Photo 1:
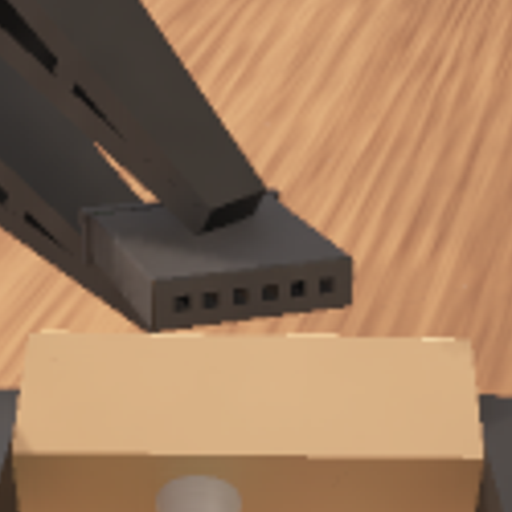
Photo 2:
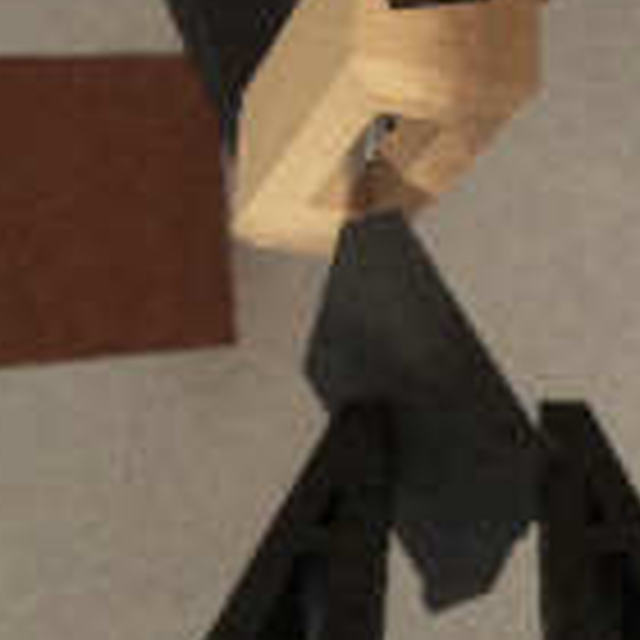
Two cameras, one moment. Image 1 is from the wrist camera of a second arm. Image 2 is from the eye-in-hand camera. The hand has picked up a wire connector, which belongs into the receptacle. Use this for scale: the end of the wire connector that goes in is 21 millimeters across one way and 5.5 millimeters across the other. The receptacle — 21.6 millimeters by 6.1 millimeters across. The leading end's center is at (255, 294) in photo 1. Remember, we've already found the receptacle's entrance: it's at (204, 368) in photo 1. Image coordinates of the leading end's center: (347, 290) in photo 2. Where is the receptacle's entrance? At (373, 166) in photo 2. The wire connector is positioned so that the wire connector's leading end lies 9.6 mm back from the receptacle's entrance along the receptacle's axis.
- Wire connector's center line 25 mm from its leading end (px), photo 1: (181, 225)
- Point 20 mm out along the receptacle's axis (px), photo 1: (210, 225)
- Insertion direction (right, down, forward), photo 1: [0.01, 0.69, -0.72]
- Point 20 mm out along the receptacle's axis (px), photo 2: (360, 393)
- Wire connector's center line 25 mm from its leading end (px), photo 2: (489, 529)
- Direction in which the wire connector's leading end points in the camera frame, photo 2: [-0.49, -0.75, 0.46]
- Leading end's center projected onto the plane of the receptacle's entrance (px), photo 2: (353, 185)
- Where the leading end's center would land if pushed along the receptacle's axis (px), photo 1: (254, 366)

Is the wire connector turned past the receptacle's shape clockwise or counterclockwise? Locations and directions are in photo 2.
counterclockwise

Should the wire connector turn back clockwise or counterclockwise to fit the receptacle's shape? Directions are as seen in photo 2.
clockwise

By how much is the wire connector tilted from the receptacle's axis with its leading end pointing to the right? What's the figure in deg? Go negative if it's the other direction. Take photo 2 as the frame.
-29

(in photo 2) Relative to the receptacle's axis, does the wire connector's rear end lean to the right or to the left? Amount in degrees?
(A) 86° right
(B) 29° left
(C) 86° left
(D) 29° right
D

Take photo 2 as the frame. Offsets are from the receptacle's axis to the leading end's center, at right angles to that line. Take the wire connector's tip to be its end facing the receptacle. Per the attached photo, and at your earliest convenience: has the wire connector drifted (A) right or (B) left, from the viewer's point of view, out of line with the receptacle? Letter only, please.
B

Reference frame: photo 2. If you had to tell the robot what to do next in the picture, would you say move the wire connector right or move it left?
I'd say move it right.

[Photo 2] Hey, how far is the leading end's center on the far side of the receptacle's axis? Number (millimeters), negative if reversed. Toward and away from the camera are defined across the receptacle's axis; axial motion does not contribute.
4.4

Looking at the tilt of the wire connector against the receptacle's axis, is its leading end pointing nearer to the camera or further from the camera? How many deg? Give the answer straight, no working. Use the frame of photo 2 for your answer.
Further, 14°

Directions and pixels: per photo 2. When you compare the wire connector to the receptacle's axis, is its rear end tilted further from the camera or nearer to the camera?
Nearer

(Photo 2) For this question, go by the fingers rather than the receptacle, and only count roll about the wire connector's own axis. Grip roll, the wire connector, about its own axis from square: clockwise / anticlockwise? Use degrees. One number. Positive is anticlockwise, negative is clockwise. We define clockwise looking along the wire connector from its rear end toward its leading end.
-14

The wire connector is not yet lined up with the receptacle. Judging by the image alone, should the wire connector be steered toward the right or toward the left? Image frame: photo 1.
Toward the left

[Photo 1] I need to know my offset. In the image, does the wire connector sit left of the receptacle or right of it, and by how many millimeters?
Right of it, 4.7 mm
